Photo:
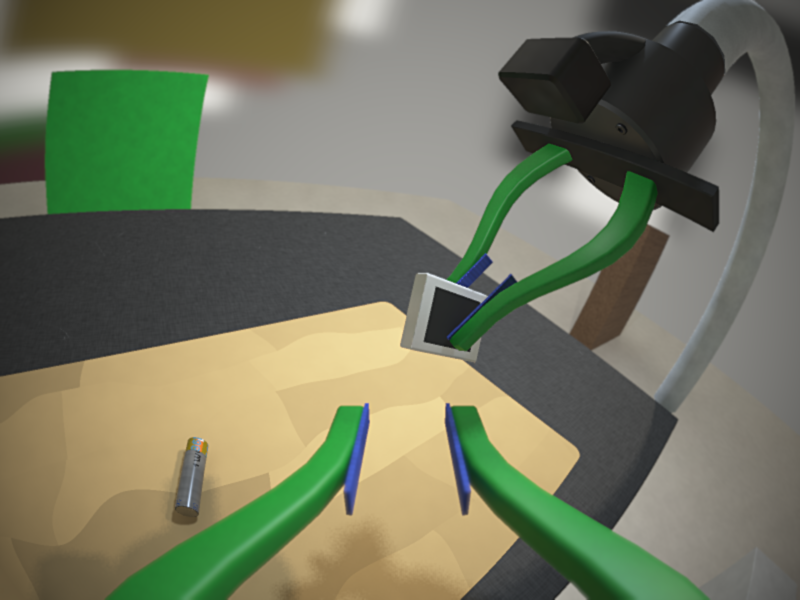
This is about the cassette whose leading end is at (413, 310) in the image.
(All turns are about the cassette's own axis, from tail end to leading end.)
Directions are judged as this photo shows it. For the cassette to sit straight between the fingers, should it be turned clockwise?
yes
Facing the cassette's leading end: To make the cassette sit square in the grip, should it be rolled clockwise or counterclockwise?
clockwise
